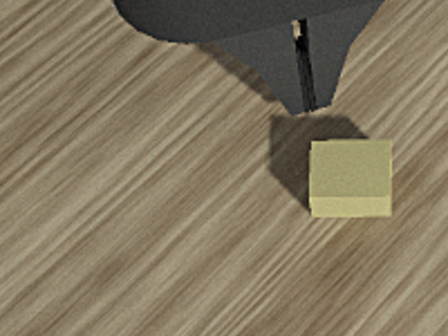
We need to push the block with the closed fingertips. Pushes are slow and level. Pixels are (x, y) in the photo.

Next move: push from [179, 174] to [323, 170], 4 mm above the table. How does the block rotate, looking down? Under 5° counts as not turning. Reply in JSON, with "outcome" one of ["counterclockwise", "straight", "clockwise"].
{"outcome": "clockwise"}
